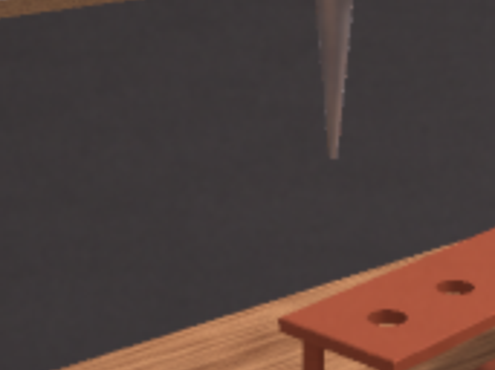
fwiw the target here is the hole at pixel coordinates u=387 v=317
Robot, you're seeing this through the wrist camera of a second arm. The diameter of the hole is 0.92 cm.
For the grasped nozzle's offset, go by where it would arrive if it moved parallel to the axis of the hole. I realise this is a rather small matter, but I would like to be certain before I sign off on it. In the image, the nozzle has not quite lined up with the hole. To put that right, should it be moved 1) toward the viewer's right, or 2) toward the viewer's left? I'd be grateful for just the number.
1
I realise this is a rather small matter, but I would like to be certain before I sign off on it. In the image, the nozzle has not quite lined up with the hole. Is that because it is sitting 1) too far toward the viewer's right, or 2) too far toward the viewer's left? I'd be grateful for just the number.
2
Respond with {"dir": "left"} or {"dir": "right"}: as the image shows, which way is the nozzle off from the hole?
{"dir": "left"}
